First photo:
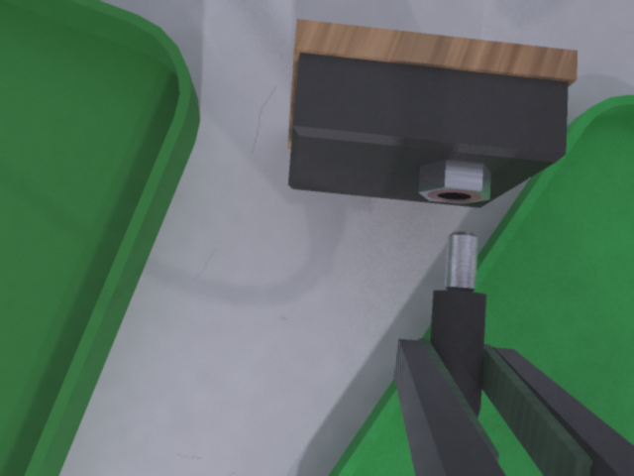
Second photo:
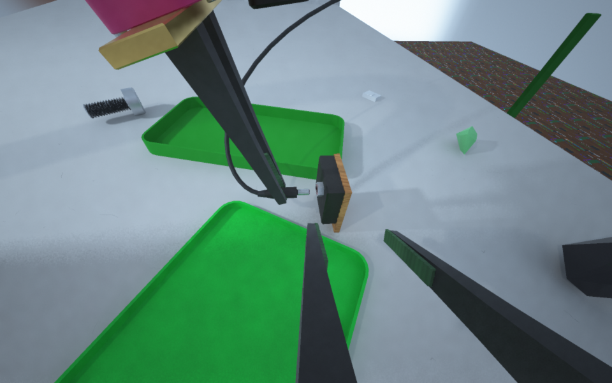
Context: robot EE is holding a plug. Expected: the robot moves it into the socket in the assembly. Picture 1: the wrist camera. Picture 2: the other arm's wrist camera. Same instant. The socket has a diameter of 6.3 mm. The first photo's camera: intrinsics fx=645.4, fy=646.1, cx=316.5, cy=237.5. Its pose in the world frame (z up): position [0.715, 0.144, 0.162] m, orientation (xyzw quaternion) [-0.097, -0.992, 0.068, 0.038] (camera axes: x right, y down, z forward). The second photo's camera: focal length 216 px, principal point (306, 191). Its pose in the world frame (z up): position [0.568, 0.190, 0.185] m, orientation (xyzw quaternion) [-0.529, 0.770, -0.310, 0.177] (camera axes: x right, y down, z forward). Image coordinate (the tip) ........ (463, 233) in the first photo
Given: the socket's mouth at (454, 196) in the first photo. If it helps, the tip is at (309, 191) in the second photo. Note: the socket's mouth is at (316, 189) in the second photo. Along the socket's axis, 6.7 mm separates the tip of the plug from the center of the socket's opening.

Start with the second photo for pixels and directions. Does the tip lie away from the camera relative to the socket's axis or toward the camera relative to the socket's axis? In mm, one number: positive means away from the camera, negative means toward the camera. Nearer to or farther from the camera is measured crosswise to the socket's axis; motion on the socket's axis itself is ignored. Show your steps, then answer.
The second photo: tip at (309, 191), socket at (316, 189)
The first photo: tip at (463, 233), socket at (454, 196)
Let g be the gap along the axis, d the offset away from the second photo's camera, and s the offset downward in the second photo
s ≈ 1.8 mm
In the second photo it looks 6.4 mm out along the axis: 0.99 g + 0.16 d = 6.4
In the first photo it looks 2.0 mm across the axis (right is positive): -0.83 d + 0.55 s = 2.0
Solving: g = 6.7 mm, d = -1.2 mm
=> -1.2
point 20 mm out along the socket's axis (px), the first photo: (448, 304)
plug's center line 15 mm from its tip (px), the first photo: (458, 314)
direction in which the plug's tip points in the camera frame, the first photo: [0.09, -0.99, 0.14]
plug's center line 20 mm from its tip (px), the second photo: (286, 192)
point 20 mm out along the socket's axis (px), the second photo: (293, 190)
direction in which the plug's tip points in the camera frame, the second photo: [0.99, -0.04, 0.10]
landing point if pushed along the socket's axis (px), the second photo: (317, 191)
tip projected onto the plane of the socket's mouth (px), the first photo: (465, 197)
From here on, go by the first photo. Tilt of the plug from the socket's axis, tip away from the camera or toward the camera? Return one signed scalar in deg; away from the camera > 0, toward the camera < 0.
0
